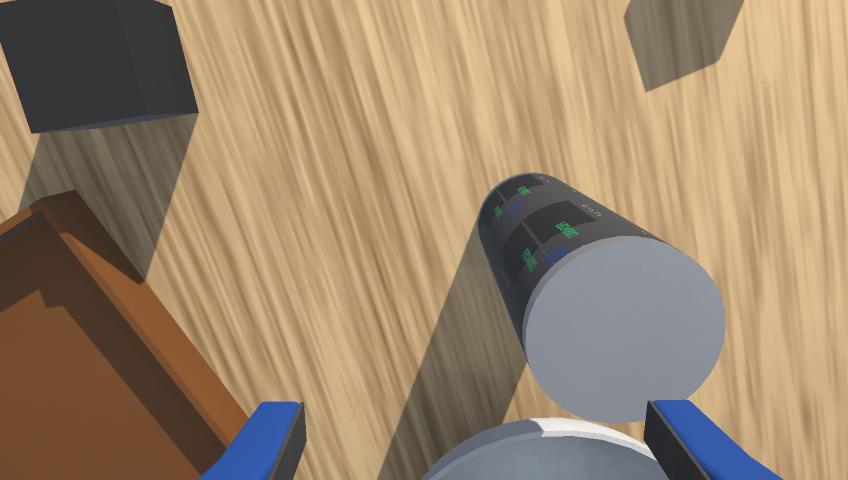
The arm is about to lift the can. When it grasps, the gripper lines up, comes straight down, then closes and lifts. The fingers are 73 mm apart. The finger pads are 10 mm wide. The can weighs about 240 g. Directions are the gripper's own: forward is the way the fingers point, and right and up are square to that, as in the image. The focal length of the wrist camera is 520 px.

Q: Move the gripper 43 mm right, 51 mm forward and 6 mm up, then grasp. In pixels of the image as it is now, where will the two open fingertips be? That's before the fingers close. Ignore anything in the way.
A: [482, 304] and [720, 303]

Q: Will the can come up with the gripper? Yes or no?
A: Yes

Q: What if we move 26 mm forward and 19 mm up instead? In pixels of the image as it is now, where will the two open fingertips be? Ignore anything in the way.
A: [323, 294] and [611, 293]

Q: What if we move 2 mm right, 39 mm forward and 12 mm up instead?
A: [342, 301] and [601, 300]

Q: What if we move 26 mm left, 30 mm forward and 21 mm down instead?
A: [243, 425] and [502, 424]

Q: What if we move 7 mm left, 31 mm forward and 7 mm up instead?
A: [303, 331] and [574, 330]
